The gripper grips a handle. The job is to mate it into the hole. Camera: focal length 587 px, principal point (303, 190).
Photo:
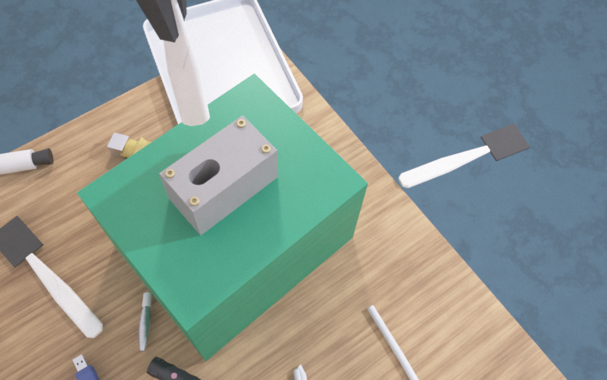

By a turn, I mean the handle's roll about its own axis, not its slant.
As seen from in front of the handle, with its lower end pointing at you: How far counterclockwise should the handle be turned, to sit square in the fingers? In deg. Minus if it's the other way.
25

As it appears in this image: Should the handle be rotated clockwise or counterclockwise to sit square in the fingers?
clockwise

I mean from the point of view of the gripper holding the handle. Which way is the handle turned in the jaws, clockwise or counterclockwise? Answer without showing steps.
counterclockwise

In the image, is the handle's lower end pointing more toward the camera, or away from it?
away
